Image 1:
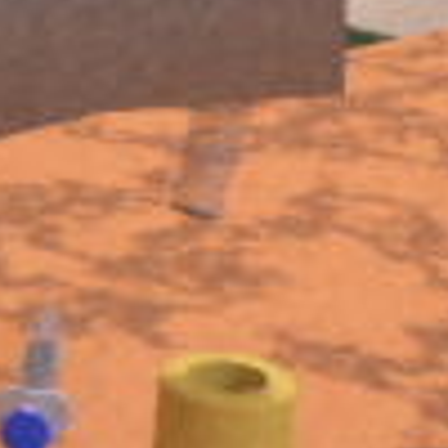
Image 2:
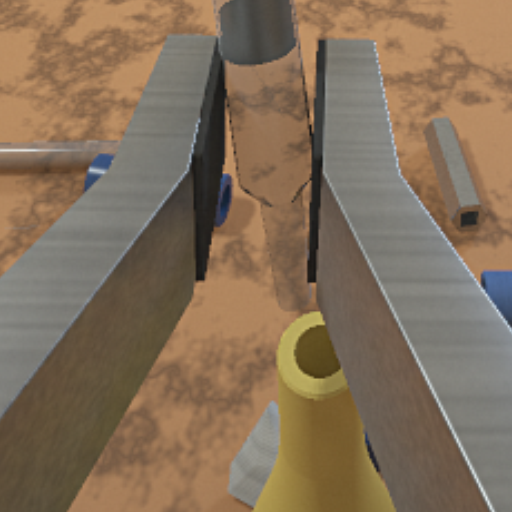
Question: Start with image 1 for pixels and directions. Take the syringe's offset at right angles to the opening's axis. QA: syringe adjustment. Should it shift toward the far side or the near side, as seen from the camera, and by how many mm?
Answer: Near side, 2.6 mm

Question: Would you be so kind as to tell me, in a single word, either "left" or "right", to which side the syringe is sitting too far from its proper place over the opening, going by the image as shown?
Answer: left

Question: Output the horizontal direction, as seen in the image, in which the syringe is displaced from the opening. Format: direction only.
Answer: left

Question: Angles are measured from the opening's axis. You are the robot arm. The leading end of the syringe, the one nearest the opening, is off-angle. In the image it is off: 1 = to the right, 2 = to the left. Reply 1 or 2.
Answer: 2

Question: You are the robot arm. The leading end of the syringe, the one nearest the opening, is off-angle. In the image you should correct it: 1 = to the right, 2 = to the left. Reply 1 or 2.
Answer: 1

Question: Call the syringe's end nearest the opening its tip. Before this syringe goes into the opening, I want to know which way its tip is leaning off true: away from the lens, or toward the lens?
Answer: Toward the lens

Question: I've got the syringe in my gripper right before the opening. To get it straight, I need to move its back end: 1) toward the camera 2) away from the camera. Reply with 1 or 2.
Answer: 1
